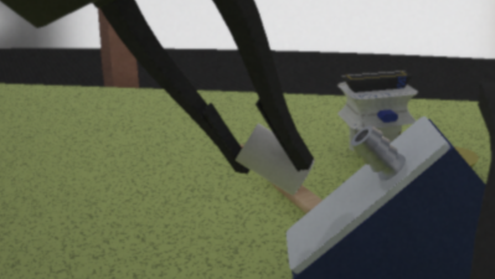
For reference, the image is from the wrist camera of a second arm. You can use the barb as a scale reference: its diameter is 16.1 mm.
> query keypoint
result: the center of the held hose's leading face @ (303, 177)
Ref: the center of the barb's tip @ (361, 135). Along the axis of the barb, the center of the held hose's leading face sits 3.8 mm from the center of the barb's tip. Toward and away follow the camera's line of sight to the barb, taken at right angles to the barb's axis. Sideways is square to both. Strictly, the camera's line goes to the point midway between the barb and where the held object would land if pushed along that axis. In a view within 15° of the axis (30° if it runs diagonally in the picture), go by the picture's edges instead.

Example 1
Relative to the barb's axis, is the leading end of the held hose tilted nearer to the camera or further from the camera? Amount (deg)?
14 degrees nearer
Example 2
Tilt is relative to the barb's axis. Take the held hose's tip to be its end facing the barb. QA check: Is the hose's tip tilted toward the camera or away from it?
The tip is tilted 14° toward the camera.
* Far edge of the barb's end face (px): (357, 132)
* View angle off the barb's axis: 67 degrees
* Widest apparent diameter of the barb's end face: 27 px
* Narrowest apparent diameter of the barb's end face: 11 px
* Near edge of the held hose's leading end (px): (304, 181)
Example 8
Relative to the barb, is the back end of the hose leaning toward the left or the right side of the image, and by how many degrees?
Toward the left side, 13 degrees
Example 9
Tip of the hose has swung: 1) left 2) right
2
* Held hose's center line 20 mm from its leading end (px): (267, 154)
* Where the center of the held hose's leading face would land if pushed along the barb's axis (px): (309, 182)
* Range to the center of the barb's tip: 24.5 cm
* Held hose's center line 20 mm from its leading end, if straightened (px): (274, 148)
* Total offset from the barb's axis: 33.0 mm
